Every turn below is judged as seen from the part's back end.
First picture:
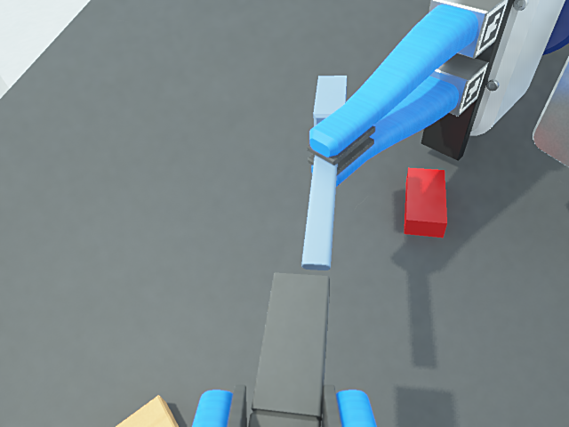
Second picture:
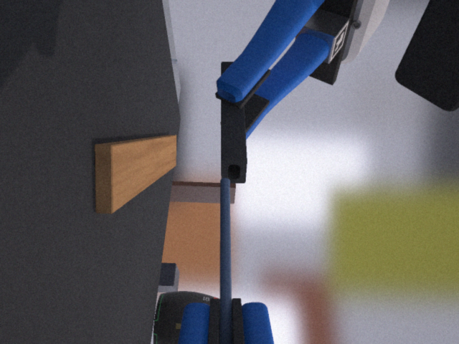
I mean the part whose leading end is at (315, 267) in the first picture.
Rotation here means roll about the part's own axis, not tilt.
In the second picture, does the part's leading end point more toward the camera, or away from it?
away
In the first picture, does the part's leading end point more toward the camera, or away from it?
toward
